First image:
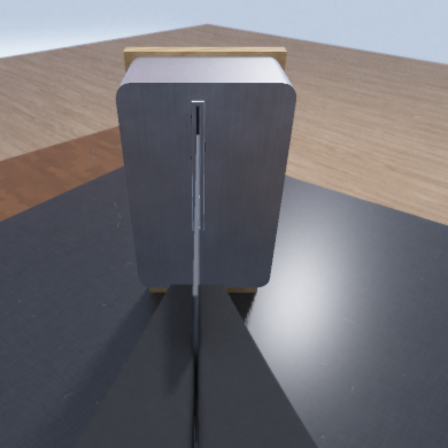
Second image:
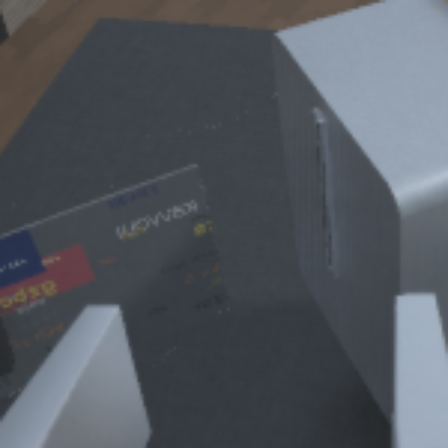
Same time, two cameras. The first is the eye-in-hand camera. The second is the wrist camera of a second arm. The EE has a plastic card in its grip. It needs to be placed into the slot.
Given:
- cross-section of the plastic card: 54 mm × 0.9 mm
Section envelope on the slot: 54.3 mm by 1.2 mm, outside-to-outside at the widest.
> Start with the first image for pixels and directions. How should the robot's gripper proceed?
It's lined up and straight, so push it straight in.
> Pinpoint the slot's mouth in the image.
[198, 173]
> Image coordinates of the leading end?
[198, 206]
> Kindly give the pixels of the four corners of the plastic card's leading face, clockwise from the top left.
[196, 139], [199, 139], [199, 260], [197, 260]
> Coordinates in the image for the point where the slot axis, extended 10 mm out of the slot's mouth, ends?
[198, 183]
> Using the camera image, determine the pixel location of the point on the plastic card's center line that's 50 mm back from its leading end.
[197, 287]
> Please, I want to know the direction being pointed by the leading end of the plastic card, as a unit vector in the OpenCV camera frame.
[0.00, -0.68, 0.73]
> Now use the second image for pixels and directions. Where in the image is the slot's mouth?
[322, 202]
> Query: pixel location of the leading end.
[215, 242]
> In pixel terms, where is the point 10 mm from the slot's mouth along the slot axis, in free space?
[287, 215]
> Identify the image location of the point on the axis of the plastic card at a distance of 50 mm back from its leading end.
[30, 312]
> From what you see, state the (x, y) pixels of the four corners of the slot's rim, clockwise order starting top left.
[314, 124], [317, 127], [329, 267], [327, 264]
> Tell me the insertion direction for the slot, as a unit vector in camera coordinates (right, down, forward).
[0.87, -0.34, 0.35]
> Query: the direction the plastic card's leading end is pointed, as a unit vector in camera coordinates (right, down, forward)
[0.87, -0.34, 0.35]
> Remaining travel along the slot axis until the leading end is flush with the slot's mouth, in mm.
30.0 mm
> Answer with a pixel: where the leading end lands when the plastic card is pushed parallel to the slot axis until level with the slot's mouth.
[322, 202]
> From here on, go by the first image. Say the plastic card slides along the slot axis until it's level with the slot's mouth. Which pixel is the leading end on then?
[198, 173]
